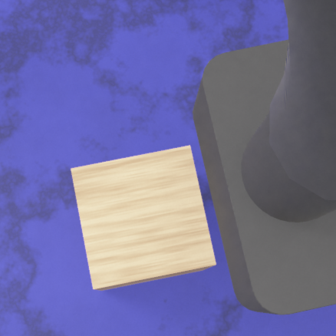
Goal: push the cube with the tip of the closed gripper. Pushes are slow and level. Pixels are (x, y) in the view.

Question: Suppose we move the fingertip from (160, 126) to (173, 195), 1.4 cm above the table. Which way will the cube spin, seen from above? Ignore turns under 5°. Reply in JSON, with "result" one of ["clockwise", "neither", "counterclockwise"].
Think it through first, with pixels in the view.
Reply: In the view, it goes mostly down.
The center of mass is at (142, 223).
The push's line passes right of the center of mass.
Pushing down, right of the center of mass, turns it clockwise.
Answer: {"result": "clockwise"}
